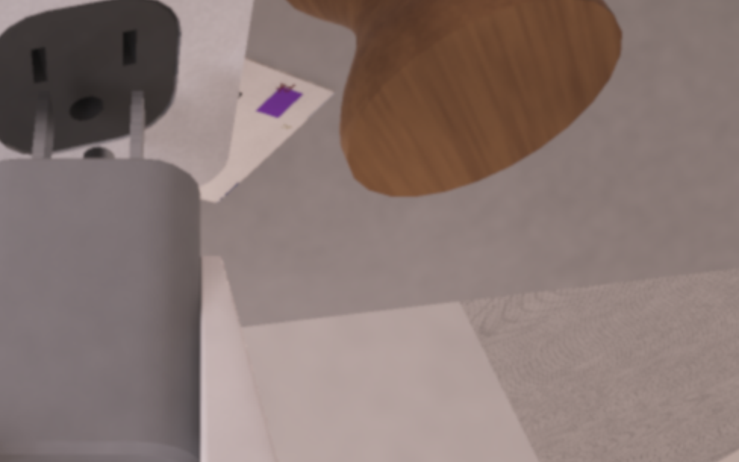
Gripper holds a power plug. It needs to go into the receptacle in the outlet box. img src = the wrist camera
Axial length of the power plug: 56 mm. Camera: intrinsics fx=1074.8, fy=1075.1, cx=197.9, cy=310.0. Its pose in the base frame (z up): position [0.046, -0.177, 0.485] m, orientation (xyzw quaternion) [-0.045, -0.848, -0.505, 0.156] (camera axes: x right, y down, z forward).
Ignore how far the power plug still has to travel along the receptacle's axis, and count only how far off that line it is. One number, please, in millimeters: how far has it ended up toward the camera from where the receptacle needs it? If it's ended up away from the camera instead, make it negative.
-4.4 mm
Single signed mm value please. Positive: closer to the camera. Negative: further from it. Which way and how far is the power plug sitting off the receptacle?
-4.4
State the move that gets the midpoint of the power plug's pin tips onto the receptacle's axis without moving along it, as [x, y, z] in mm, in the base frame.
[0.1, -4.5, 0.0]
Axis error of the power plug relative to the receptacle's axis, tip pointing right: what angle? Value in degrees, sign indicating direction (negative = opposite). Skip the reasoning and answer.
17
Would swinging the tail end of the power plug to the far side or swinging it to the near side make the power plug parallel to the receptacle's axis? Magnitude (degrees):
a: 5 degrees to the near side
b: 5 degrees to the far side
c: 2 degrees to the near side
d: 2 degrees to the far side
b
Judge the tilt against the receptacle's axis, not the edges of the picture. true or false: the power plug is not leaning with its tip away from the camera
false
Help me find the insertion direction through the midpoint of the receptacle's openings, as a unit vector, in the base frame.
[0.00, 0.00, -1.00]
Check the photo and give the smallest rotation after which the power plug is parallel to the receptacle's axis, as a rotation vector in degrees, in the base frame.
[-1, -18, 0]
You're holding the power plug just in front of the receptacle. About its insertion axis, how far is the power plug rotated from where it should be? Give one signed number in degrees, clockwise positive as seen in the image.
-4°
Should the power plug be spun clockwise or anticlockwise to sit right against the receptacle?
clockwise
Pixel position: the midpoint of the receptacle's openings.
[85, 81]
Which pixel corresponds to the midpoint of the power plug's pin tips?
[95, 128]
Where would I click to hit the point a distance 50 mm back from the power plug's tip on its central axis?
[75, 454]
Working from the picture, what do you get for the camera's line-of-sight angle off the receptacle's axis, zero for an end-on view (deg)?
51 degrees
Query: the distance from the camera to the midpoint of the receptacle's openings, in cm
15.6 cm
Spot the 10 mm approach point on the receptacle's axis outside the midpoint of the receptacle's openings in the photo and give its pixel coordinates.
[104, 136]
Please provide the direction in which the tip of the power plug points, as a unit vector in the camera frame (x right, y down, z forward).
[0.00, -0.86, 0.51]
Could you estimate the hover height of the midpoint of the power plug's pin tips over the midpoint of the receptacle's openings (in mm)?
4.9 mm
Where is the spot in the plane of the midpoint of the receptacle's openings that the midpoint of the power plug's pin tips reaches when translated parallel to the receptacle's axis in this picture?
[86, 102]
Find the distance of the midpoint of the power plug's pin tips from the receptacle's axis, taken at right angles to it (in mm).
4.5 mm
